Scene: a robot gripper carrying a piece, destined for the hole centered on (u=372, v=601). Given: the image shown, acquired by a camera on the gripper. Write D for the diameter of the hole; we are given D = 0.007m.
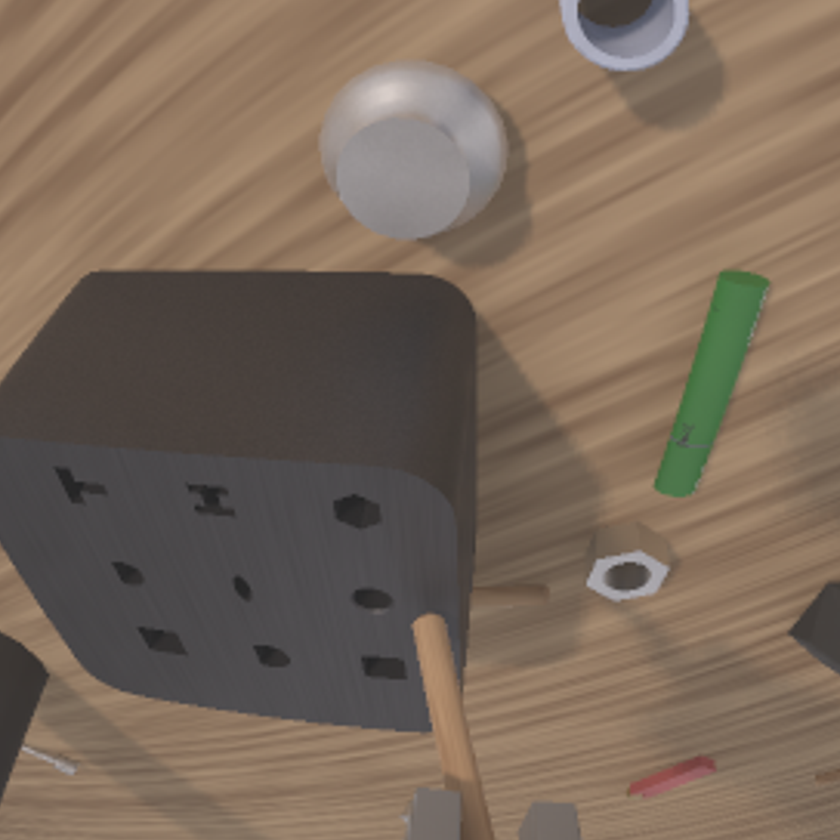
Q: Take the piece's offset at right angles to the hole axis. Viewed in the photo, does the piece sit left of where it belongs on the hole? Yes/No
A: No

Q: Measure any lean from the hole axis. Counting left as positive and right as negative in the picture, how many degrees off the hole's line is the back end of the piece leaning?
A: -16°

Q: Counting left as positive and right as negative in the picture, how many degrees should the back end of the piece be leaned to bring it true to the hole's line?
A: 16°
